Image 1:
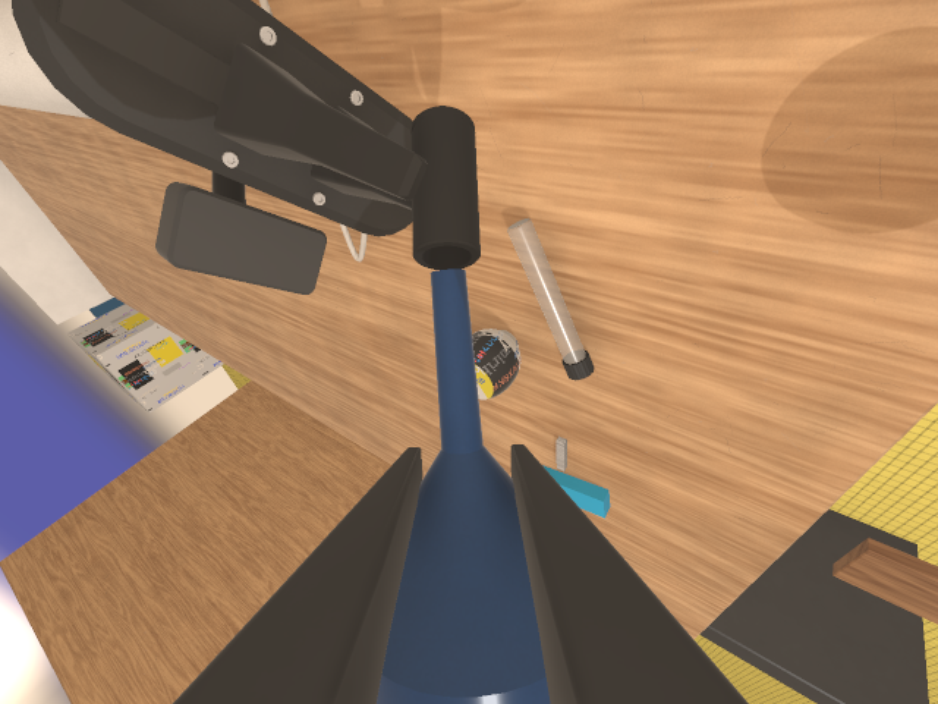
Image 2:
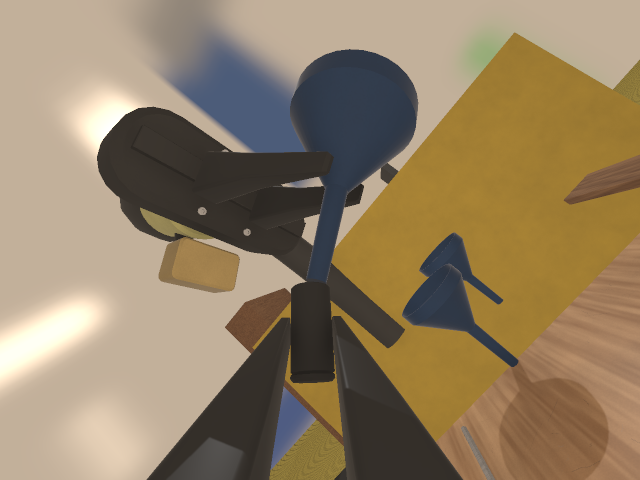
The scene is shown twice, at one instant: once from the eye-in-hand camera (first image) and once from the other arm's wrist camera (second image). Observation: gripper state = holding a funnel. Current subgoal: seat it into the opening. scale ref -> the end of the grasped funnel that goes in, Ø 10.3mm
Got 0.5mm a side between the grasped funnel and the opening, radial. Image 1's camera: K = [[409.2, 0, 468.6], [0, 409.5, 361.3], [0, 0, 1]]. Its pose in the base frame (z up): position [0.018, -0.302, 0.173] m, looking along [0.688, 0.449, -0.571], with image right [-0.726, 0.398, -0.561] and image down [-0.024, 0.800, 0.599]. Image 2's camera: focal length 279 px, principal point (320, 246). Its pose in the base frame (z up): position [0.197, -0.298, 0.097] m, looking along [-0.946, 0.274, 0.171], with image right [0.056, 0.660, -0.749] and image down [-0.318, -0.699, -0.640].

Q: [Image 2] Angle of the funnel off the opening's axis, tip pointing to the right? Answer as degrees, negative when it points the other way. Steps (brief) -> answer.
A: Tip at (316, 281)
50 mm back along its center line: (339, 176)
If it were straight, that would be at (312, 184)
The difference has a component of 26.2 px to the right
At about 2.13 px/mm, that's 26.2 / 2.13 = 12.3 mm
Its rear end leans asin(12.3 / 50) = 14° that way, so its tip points to the left
Answer: -14
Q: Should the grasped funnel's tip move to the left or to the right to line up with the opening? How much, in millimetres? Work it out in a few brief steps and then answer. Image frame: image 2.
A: Tip at (316, 281), opening at (310, 288)
Gap along the axis ≈ 2.1 mm
Pushed straight in, it lands at (316, 286)
Its miss has a component of 5.9 px to the right
Scale that way ≈ 2.52 px/mm
Offset = 5.9 / 2.52 = 2.3 mm
Answer: Left, 2.3 mm
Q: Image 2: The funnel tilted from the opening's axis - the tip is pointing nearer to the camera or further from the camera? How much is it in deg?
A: Further, 9°
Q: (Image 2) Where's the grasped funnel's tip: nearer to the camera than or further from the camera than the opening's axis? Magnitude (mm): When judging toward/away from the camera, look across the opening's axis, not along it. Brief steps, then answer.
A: Image 2: tip at (316, 281), opening at (310, 288)
Image 1: tip at (448, 271), opening at (446, 257)
Let g be the gap along the axis, d the offset away from image 2's camera, and s the offset to the right in image 2
s ≈ 2.3 mm
In image 2 it looks 2.7 mm out along the axis: 0.94 g - 0.35 d = 2.7
In image 1 it looks 0.2 mm across the axis (right is positive): 0.73 d + 0.68 s = 0.2
Solving: g = 2.2 mm, d = -1.9 mm
Answer: Nearer, 1.9 mm
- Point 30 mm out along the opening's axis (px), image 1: (450, 388)
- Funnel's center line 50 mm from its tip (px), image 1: (464, 476)
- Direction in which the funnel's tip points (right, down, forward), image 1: [-0.08, -0.99, -0.11]
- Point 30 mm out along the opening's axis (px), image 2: (308, 225)
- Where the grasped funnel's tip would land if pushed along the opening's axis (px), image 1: (447, 263)
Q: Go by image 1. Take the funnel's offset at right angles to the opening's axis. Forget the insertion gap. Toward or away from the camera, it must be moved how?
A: Toward the camera
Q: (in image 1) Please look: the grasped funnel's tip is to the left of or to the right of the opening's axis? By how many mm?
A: Right, 0.2 mm
